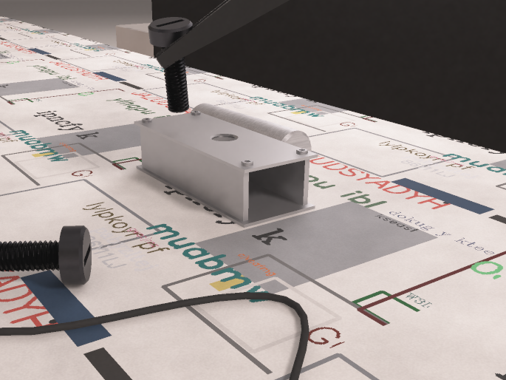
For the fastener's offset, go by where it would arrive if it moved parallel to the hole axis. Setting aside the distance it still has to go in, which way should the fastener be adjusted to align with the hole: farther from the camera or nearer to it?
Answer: Nearer

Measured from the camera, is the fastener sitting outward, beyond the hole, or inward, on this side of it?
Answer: Outward

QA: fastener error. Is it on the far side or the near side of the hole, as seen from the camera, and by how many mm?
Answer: Far side, 18.5 mm

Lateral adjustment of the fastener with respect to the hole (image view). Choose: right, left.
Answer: Right

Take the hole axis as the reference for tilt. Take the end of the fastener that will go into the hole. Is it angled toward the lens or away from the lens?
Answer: Away from the lens

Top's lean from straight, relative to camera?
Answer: 11° toward the camera.

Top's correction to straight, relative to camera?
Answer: 11° away from the camera.

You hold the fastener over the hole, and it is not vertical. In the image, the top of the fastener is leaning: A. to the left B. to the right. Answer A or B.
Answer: A

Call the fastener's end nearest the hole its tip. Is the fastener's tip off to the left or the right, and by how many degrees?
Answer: The right, 3°
